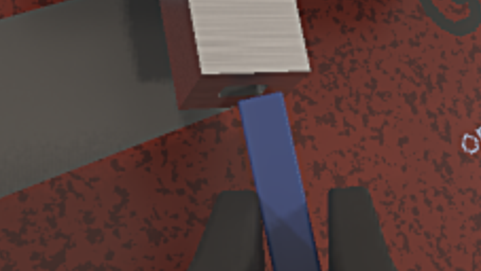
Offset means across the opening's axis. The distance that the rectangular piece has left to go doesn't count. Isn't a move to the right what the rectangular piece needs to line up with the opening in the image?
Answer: No
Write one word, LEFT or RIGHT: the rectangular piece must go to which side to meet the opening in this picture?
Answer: LEFT
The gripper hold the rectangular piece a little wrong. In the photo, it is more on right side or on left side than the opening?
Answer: Right side
